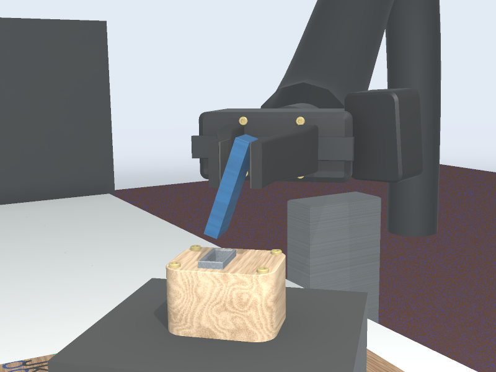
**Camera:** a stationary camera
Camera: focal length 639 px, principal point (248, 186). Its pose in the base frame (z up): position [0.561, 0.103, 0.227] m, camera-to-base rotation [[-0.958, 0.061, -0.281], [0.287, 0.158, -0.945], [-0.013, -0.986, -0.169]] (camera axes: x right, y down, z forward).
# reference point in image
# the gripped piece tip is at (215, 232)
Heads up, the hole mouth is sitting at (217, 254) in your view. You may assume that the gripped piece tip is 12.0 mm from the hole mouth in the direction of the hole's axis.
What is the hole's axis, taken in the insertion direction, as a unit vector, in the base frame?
[0.00, 0.00, -1.00]

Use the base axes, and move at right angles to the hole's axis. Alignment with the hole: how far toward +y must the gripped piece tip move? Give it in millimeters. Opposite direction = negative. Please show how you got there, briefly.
Move to the right ≈ 0.7 mm, along [-0.97, 0.23, 0.00]
Move further from the camera ≈ 2.2 mm, along [-0.23, -0.97, 0.00]
y: 0.7 × 0.23 + 2.2 × -0.97 = -2.0 mm
=> -2.0

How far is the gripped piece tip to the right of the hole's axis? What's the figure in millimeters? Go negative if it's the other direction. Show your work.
Lower end at (215, 232), hole at (217, 254)
Gap along the axis ≈ 12.0 mm
Pushed straight in, it lands at (216, 256)
Its miss has a component of 1.3 px to the left
Scale that way ≈ 2.04 px/mm
Offset = 1.3 / 2.04 = 0.6 mm
=> -0.6

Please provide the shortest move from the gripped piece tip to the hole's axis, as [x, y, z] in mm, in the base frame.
[-1.2, -2.0, 0.0]

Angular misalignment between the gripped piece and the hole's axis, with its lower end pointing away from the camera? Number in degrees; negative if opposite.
6

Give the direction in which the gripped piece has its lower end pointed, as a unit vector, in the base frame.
[0.29, -0.17, -0.94]

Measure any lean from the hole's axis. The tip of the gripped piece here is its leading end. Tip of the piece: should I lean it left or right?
Right.

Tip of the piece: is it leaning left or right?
Left.

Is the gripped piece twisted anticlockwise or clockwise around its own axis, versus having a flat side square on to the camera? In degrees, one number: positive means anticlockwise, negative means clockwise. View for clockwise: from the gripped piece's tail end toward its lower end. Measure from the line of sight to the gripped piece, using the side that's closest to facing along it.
-11
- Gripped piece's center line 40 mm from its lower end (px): (241, 155)
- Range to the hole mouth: 31.7 cm
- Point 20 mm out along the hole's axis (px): (216, 215)
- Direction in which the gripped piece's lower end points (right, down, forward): [-0.31, 0.92, 0.23]
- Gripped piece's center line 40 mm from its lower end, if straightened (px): (213, 150)
